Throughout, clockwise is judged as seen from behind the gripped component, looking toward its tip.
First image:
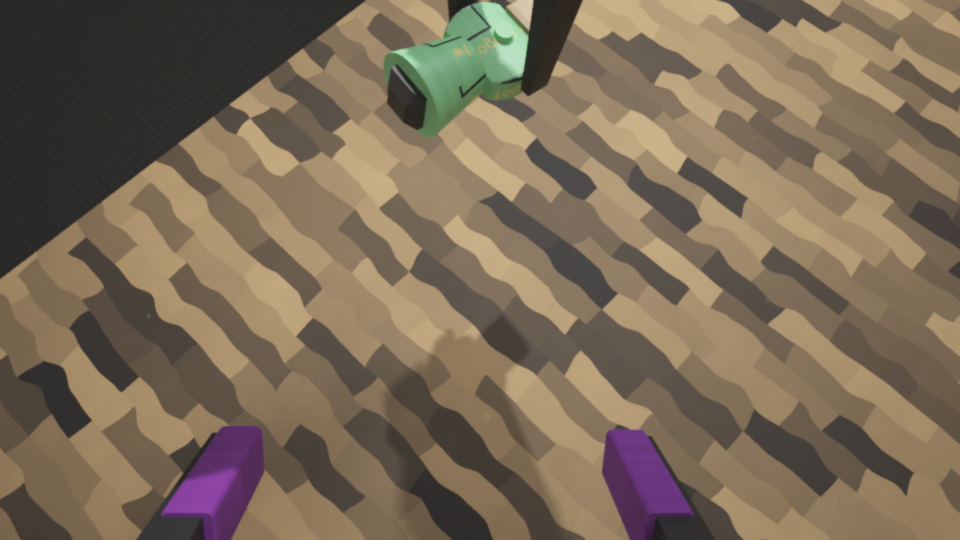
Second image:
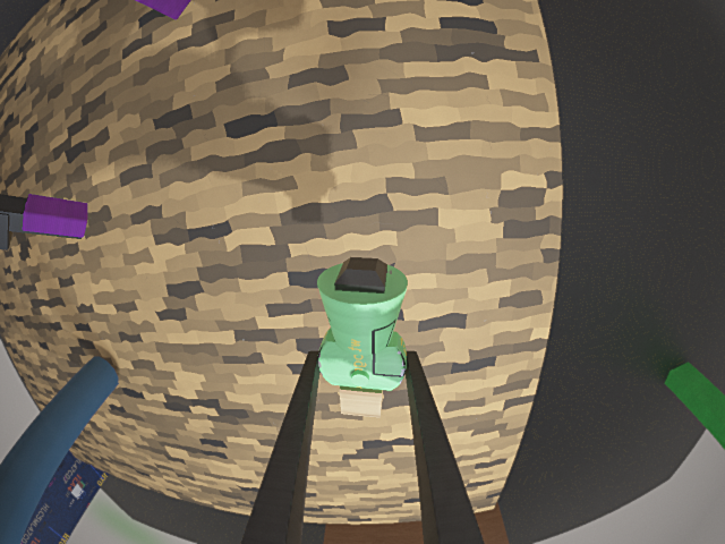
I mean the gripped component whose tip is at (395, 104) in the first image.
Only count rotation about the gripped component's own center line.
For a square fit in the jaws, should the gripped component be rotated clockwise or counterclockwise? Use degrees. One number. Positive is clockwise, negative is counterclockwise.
7.3
